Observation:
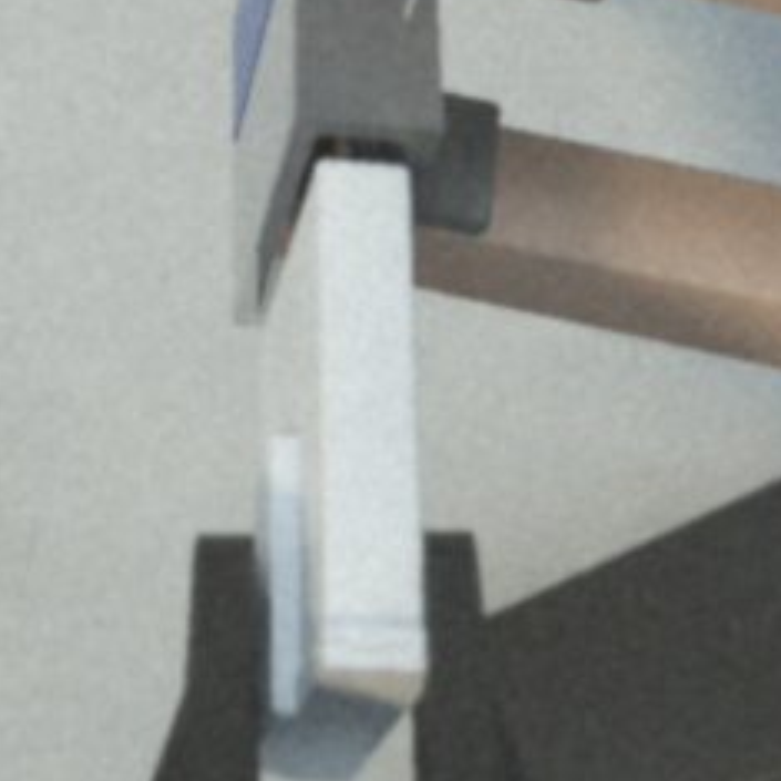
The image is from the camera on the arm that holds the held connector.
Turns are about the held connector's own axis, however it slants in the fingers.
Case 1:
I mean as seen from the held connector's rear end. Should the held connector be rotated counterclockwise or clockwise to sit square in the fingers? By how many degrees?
11° counterclockwise
